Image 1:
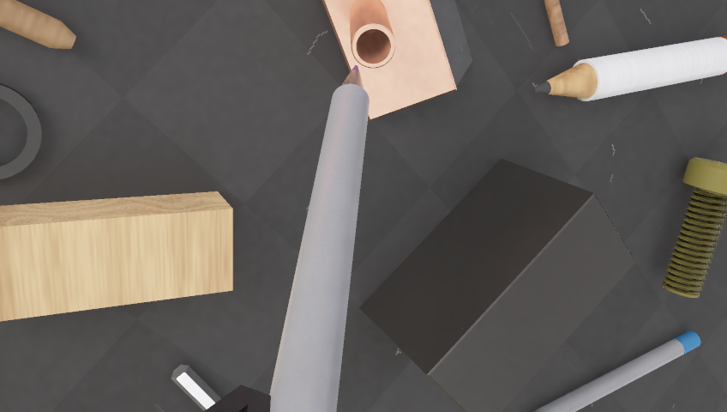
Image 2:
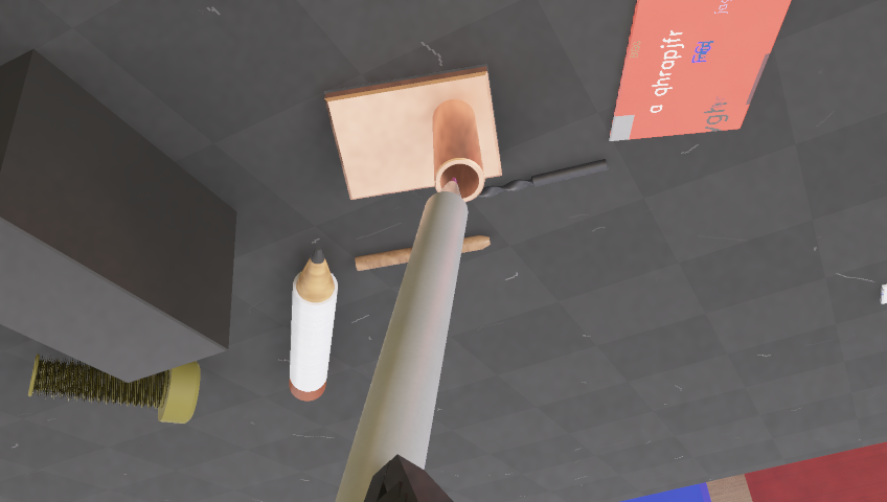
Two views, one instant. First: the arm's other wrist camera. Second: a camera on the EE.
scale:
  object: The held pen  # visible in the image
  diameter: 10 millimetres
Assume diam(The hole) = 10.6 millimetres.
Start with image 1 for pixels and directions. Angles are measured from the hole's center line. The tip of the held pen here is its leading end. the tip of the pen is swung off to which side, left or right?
right

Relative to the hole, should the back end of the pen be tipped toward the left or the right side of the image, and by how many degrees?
Toward the right side, 6.1 degrees

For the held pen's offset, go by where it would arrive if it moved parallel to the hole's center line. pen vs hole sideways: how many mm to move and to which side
5.9 mm, right

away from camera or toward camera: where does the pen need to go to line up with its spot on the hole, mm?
toward camera, 2.3 mm

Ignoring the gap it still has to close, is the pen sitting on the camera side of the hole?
No

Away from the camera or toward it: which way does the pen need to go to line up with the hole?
toward

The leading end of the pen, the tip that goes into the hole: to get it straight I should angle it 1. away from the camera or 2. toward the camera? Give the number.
1

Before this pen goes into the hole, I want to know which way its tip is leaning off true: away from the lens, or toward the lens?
Toward the lens

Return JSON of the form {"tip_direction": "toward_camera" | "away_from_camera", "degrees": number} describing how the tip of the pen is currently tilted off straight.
{"tip_direction": "toward_camera", "degrees": 7.1}
